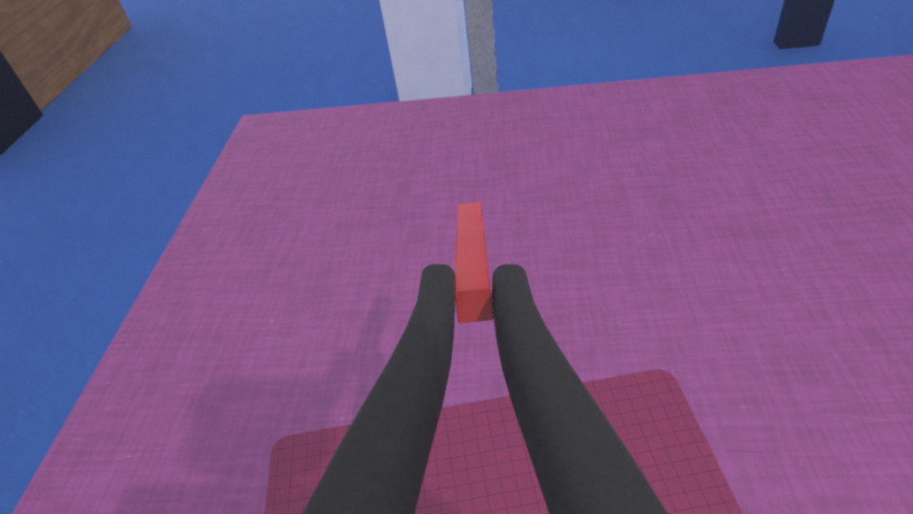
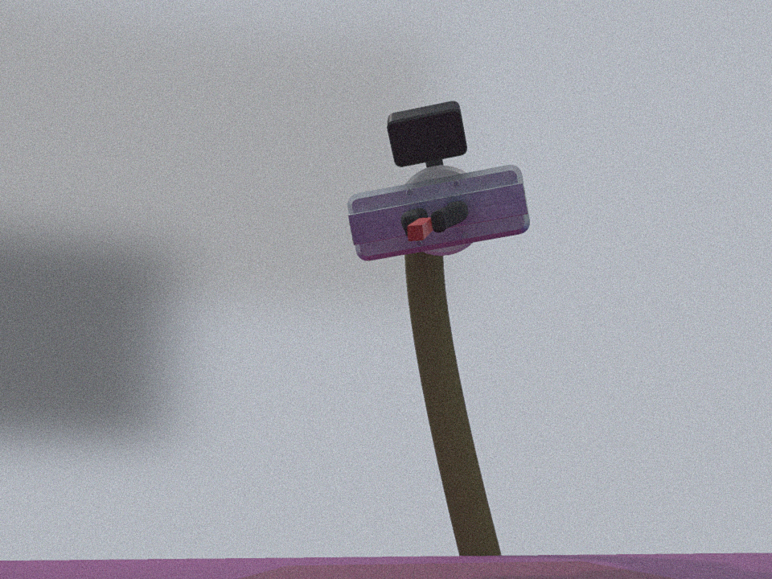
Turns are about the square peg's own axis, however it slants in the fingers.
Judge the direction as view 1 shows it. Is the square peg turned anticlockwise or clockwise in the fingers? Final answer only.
anticlockwise
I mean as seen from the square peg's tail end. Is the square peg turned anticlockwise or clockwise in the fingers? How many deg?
anticlockwise, 7°
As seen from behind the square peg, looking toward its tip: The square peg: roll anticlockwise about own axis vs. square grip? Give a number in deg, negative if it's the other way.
7
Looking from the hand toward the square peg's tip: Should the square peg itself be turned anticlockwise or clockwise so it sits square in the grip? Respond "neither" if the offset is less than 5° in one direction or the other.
clockwise
